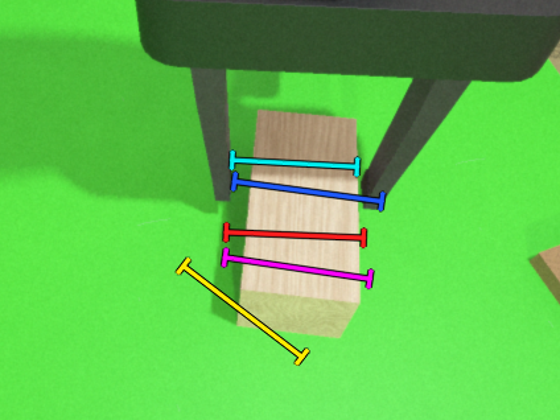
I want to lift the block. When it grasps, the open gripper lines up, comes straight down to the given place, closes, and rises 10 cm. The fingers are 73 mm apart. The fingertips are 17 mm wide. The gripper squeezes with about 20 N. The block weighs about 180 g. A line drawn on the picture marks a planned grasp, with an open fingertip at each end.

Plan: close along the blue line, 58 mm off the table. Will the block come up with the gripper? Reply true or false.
false
